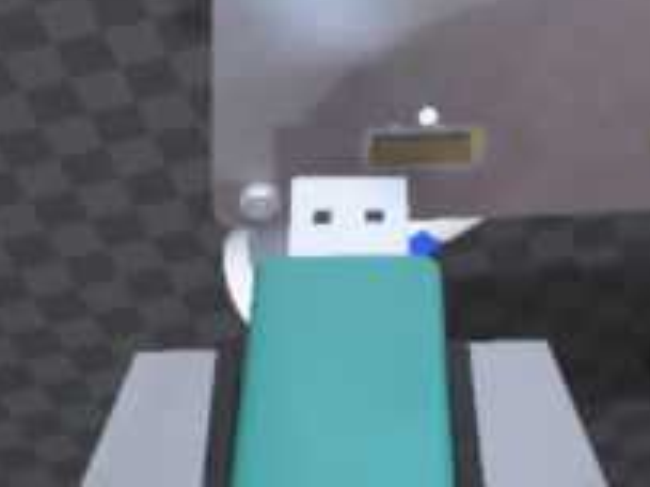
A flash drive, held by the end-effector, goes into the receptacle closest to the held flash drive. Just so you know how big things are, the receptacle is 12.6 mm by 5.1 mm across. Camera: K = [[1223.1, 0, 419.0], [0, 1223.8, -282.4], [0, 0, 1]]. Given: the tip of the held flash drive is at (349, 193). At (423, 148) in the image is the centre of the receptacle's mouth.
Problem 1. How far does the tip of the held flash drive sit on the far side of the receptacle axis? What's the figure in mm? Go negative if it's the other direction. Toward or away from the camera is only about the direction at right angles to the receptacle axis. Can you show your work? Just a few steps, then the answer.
Leading end at (349, 193), receptacle at (423, 148)
Gap along the axis ≈ 10.7 mm
Pushed straight in, it lands at (342, 115)
Its miss has a component of 44.0 px toward the camera
Scale that way ≈ 6.12 px/mm
Offset = 44.0 / 6.12 = 7.2 mm
Answer: -7.2
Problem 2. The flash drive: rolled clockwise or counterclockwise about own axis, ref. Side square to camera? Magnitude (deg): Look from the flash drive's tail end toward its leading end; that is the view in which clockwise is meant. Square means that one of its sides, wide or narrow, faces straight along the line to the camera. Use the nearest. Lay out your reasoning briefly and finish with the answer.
Across its leading end, its midline runs from (292, 193) to (406, 192)
Square to the camera, that would run from (292, 193) to (406, 193)
So it's rolled about 1° counterclockwise
Answer: counterclockwise, 1°
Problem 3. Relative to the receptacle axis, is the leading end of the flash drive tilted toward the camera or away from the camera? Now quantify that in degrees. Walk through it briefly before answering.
If it were straight, the flash drive would be seen about 50° from end-on
It's seen about 43° from end-on
Its tail end leans 50 - 43 = 7° toward the camera, so its leading end points away from the camera
Answer: away, 7°
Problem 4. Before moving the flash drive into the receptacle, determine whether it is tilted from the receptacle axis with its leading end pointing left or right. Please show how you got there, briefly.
Leading end at (349, 193)
30 mm back along its center line: (343, 456)
If it were straight, that would be at (374, 484)
The difference has a component of 26.0 px left
At about 12.02 px/mm, that's 26.0 / 12.02 = 2.2 mm
Its tail end leans asin(2.2 / 30) = 4° that way, so its leading end points right
Answer: right
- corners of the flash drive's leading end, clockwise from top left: (292, 176), (406, 176), (405, 209), (292, 210)
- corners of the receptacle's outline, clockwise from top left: (371, 134), (479, 130), (474, 161), (368, 165)
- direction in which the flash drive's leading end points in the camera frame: [-0.04, -0.37, 0.93]
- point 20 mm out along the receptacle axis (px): (447, 302)
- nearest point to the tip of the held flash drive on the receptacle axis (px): (436, 225)
